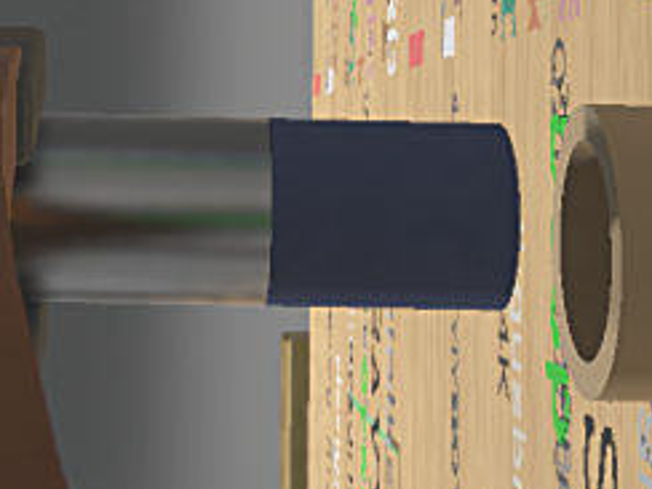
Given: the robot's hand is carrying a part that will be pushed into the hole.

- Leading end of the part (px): x=504, y=216
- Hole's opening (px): x=584, y=249
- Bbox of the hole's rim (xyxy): [559, 139, 611, 362]
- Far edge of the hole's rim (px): x=559, y=248
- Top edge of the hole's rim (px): x=582, y=139
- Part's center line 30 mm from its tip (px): x=116, y=207
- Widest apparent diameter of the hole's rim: 223 px
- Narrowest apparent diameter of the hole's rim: 52 px
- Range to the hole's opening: 15.0 cm
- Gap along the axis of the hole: 6.2 mm
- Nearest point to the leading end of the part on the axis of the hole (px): x=503, y=248
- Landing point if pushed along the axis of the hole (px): x=584, y=217

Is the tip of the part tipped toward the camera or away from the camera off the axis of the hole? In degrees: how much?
0°
